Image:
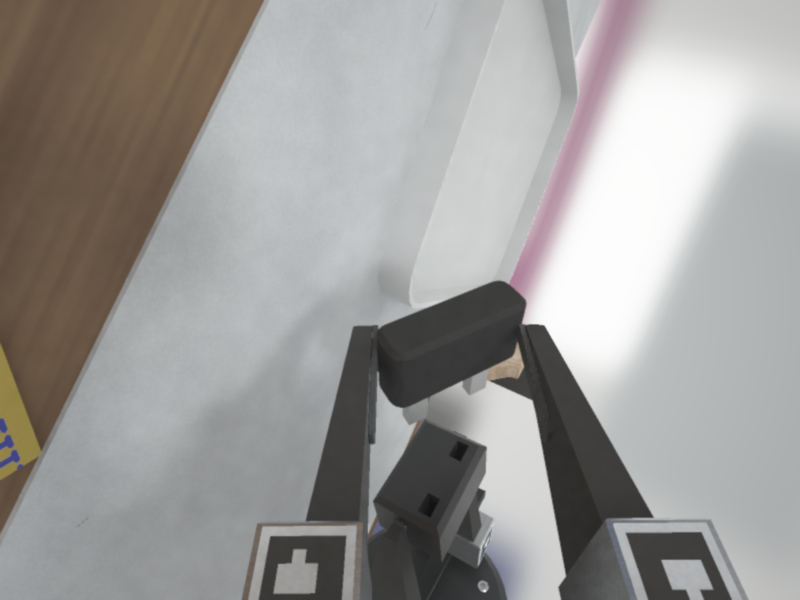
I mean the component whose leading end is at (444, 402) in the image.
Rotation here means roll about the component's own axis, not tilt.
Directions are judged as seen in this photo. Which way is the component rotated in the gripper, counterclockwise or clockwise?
Counterclockwise
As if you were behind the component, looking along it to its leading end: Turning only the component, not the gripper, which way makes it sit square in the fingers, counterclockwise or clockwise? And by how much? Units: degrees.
29 degrees clockwise
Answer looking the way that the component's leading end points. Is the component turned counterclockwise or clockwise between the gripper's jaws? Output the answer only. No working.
Counterclockwise
